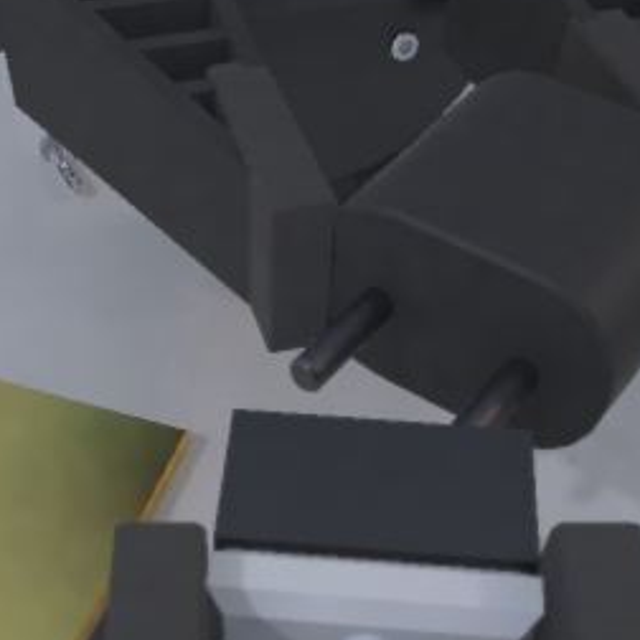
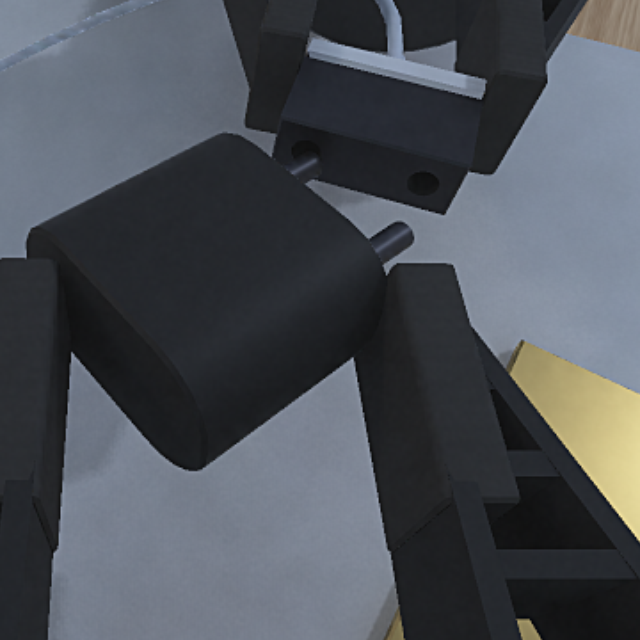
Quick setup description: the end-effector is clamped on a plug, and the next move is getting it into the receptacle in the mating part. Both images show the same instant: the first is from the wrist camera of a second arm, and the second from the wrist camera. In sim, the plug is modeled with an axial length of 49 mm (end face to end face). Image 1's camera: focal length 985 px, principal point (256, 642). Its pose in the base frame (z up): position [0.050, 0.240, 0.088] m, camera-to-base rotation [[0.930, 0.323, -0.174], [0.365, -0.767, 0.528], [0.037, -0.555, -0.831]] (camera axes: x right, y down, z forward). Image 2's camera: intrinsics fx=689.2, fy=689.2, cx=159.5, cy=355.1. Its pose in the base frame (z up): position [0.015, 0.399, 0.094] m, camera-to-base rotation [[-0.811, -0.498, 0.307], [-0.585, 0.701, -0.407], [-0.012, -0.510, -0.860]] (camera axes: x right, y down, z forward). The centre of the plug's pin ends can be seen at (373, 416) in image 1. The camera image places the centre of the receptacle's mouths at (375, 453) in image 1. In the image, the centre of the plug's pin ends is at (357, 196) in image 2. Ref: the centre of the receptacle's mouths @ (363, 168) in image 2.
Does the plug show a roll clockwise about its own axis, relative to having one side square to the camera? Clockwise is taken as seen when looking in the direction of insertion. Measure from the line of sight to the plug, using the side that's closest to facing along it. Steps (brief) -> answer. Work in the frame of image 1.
Across its tip, its midline runs from (287, 370) to (465, 466)
Square to the camera, that would run from (295, 341) to (450, 490)
So it's rolled about 24° clockwise
Answer: Yes

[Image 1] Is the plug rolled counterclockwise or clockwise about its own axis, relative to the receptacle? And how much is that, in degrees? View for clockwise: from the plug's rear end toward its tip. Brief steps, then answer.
Across its tip, its midline runs from (287, 370) to (465, 466)
Matched to the receptacle, that would run from (287, 370) to (465, 466)
So it's rolled about 0°
Answer: 0°

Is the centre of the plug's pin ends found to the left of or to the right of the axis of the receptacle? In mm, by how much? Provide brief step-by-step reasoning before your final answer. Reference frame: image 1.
Tip at (373, 416), receptacle at (375, 453)
Gap along the axis ≈ 5.9 mm
Pushed straight in, it lands at (371, 457)
Its miss has a component of 4.1 px left
Scale that way ≈ 9.59 px/mm
Offset = 4.1 / 9.59 = 0.4 mm
Answer: Left, 0.4 mm

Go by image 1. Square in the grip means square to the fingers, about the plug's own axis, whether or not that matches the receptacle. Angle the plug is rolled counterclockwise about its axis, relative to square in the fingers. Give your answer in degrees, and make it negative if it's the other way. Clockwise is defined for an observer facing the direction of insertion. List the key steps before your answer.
Across its tip, its midline runs from (287, 370) to (465, 466)
Square in the fingers, that would run from (287, 368) to (465, 468)
So it's rolled about 2° clockwise
Answer: -2

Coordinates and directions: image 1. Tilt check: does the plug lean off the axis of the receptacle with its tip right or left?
Left

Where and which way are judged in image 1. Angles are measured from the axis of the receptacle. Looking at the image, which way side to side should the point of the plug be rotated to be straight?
Right

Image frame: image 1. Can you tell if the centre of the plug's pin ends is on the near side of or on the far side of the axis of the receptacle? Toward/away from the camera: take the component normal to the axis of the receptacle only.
Far side
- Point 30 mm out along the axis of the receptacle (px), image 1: (384, 268)
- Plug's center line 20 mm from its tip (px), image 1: (469, 314)
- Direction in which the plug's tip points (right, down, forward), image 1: [-0.60, 0.69, -0.40]
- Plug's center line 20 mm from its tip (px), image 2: (265, 253)
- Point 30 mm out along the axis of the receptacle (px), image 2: (321, 309)
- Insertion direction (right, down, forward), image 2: [0.34, -0.79, 0.51]
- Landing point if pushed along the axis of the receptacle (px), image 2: (364, 171)

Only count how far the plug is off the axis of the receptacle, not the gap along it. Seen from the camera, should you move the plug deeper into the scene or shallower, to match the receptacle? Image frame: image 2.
Shallower

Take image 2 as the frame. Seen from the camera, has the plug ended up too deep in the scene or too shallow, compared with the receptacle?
Too deep

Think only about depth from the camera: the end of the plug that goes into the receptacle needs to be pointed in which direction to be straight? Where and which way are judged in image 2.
Toward the camera
